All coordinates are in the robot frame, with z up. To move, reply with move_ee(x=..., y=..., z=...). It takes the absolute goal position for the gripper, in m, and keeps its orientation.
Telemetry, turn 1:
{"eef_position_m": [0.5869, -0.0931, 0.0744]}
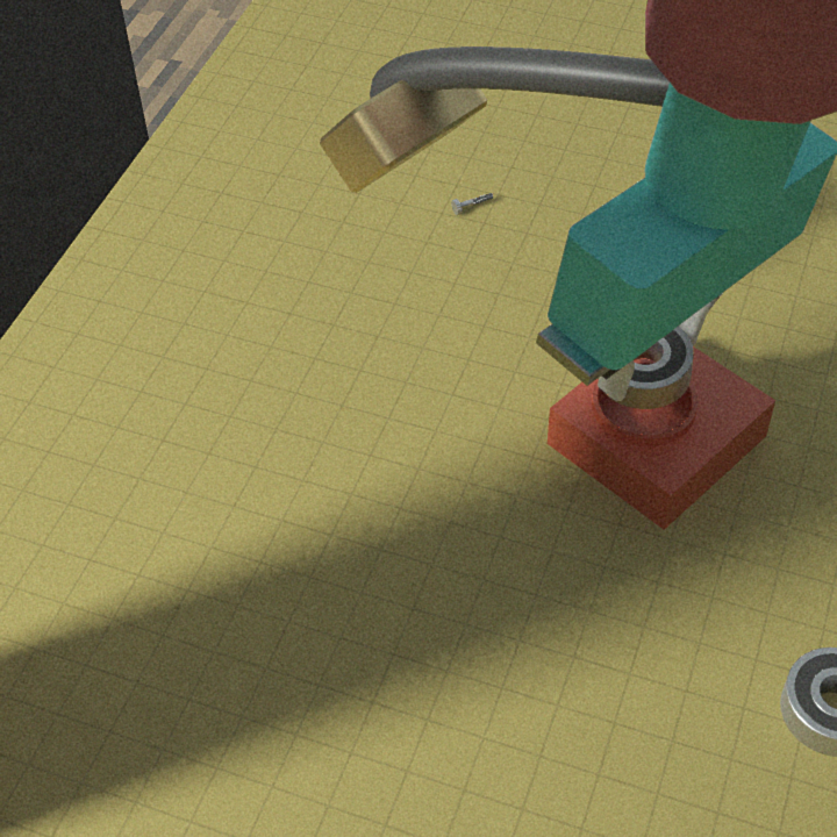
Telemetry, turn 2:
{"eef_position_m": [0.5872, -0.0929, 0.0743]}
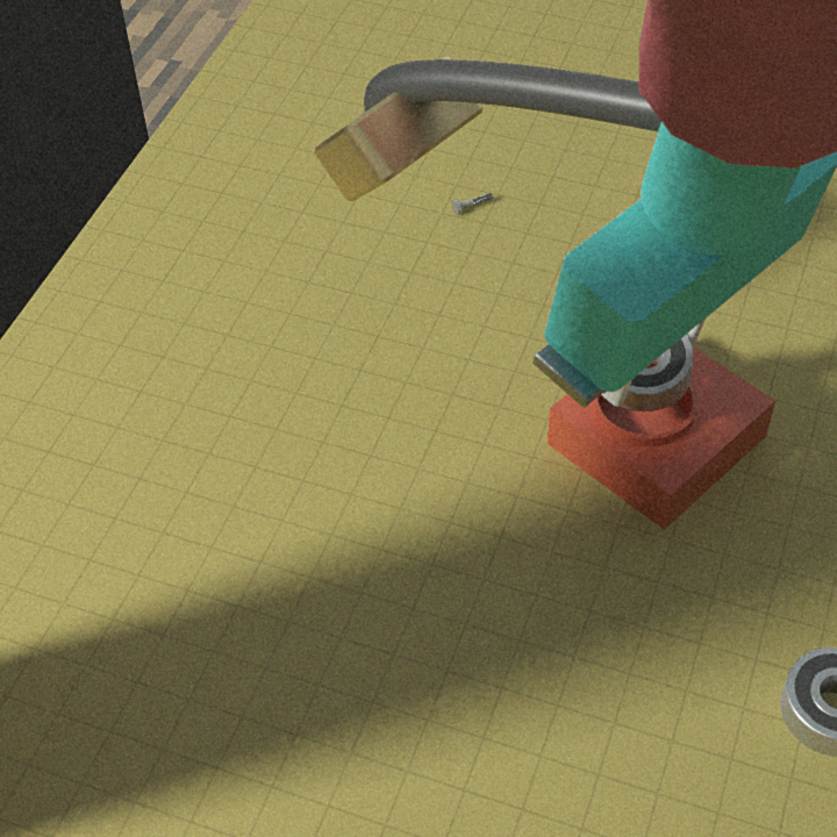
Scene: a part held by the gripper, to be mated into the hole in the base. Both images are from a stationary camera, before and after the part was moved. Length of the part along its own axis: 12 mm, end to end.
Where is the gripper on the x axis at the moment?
0.5872

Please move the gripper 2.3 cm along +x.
move_ee(x=0.6102, y=-0.0929, z=0.0743)

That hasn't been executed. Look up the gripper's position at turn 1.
[0.5869, -0.0931, 0.0744]
